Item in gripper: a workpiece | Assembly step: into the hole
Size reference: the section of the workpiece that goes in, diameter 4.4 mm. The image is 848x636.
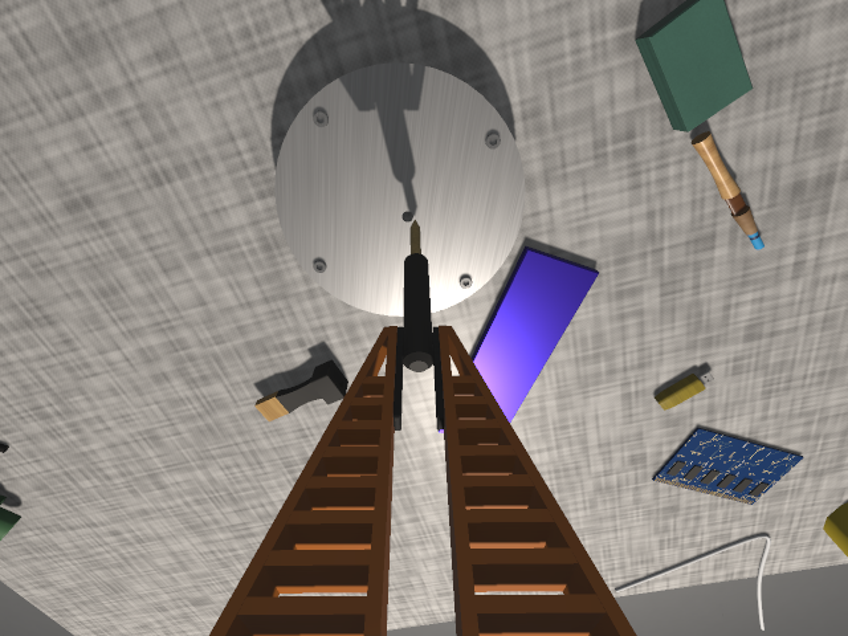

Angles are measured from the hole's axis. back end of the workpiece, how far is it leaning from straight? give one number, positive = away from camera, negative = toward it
+16.2°

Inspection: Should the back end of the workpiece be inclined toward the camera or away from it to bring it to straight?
The back end should be inclined 16.2° toward the camera.

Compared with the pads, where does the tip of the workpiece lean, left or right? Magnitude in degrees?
0.6° left

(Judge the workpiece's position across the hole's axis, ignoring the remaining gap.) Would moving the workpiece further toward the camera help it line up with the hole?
Yes

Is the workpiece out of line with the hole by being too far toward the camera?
No

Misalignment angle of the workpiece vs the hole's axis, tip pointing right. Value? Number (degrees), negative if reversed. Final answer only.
-1.3
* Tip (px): [415, 220]
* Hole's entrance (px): [407, 216]
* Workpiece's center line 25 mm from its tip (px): [415, 253]
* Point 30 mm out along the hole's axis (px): [406, 237]
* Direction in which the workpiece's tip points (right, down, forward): [-0.01, -0.71, 0.70]
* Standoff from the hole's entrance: 1.8 mm
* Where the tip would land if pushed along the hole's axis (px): [415, 219]
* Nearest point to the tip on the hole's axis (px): [407, 217]
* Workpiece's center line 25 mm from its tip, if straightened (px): [415, 237]
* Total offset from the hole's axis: 3.5 mm
